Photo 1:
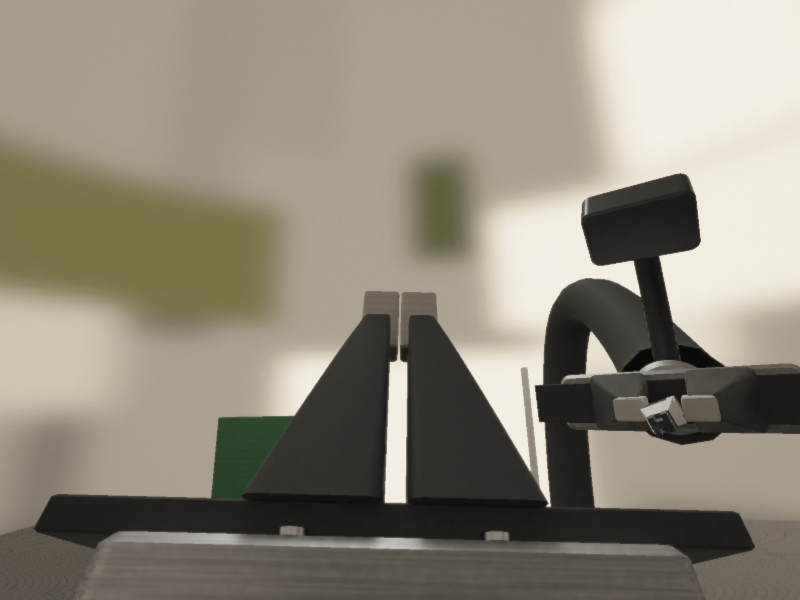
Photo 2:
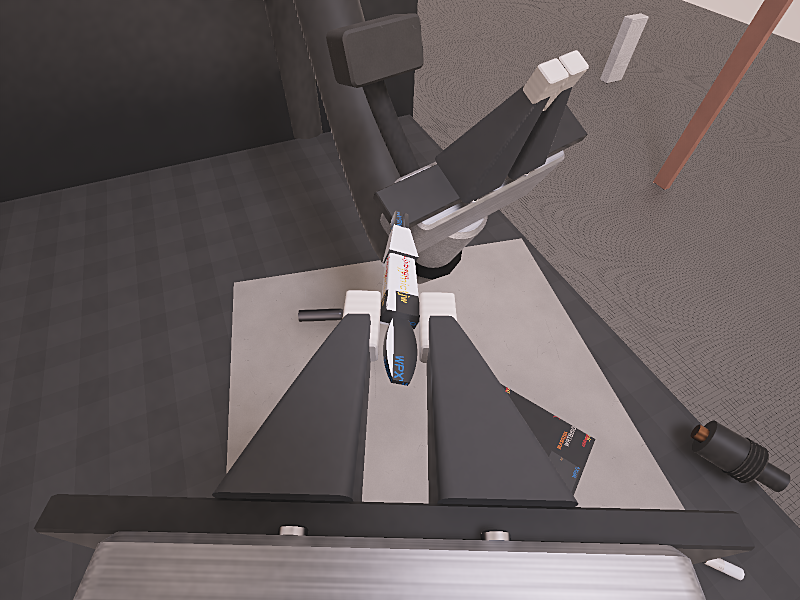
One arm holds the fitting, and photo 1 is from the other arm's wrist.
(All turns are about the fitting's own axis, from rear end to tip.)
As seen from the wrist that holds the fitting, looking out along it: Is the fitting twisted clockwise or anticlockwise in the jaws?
clockwise
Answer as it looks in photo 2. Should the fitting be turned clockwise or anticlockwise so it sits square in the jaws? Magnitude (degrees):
anticlockwise, 19°
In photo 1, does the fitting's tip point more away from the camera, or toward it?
toward
